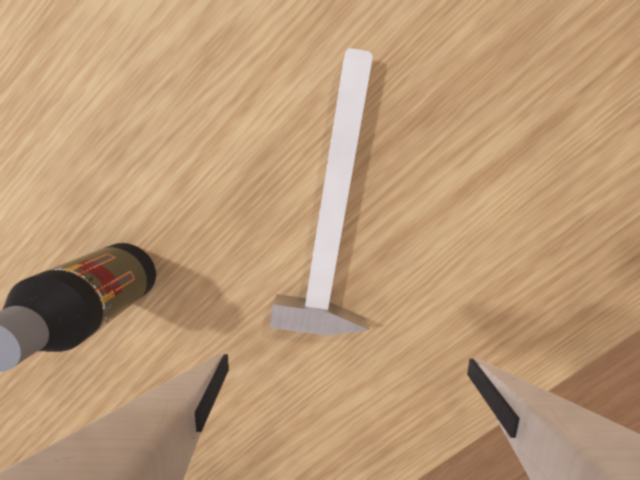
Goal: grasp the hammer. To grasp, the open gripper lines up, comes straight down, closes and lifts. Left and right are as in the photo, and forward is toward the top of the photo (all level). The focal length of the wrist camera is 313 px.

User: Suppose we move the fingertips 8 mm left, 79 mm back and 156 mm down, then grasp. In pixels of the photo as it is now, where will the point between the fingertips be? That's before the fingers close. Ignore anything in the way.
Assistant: [321, 330]

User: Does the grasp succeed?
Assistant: No.

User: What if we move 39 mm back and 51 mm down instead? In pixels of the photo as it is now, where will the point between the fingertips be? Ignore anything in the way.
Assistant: [337, 367]

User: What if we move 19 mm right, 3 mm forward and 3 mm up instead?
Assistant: [412, 360]

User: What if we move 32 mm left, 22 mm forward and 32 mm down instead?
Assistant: [261, 264]

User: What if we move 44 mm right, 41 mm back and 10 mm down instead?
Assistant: [461, 444]

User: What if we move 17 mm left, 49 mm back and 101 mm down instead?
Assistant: [308, 333]

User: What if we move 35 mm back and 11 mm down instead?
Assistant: [343, 426]
